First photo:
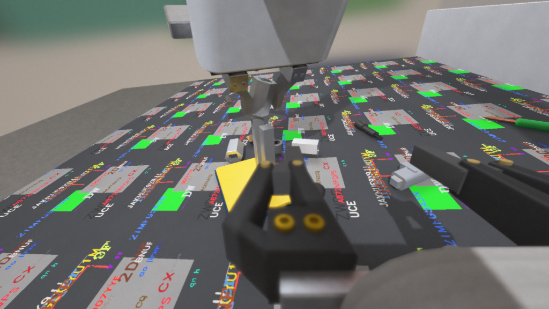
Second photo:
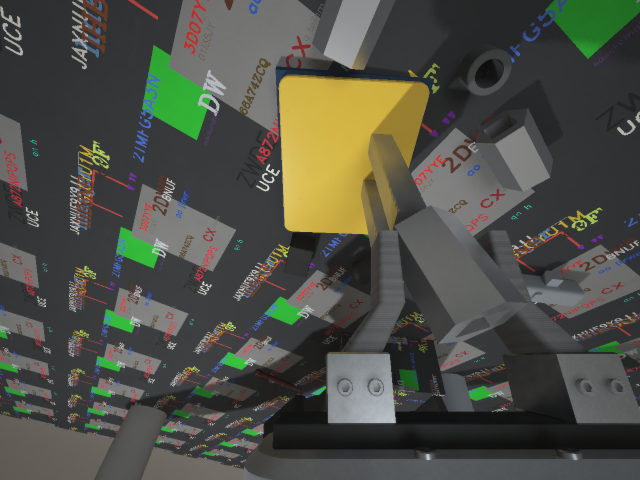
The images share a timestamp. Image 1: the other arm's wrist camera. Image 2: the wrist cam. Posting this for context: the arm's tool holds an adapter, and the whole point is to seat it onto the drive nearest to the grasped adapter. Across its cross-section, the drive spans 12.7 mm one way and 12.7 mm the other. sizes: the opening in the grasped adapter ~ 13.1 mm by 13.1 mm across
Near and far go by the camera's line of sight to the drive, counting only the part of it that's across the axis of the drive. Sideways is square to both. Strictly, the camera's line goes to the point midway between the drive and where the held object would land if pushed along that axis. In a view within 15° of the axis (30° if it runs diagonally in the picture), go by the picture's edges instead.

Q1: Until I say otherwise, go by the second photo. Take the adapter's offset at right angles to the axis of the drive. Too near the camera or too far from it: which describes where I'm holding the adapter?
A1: Too near the camera.
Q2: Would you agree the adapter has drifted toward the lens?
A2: Yes
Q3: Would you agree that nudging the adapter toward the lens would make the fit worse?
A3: Yes
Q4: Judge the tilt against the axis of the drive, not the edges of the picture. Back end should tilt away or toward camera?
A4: toward
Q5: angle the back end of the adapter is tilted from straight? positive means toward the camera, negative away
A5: -15°
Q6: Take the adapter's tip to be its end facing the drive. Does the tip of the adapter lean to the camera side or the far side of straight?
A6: It leans to the camera side, by 15°.
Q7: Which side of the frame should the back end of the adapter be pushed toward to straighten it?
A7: Left
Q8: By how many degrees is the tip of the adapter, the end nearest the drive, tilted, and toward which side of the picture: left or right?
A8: 11° to the left
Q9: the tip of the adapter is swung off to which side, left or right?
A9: left
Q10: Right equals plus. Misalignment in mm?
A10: 2.1 mm
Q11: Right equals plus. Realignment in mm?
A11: -2.1 mm
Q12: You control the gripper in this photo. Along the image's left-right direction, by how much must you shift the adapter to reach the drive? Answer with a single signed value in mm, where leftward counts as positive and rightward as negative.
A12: +2.1 mm
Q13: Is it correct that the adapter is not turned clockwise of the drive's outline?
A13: Yes
